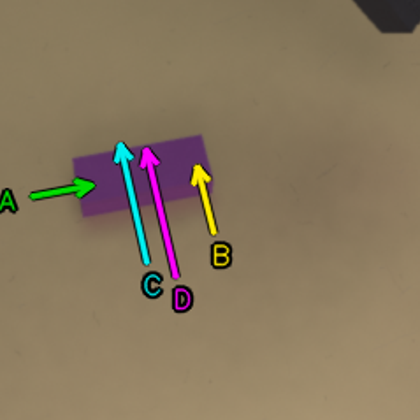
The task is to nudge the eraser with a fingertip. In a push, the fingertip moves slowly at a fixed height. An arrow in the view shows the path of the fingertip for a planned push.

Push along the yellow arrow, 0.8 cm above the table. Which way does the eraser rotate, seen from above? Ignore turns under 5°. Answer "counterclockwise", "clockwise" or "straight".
counterclockwise
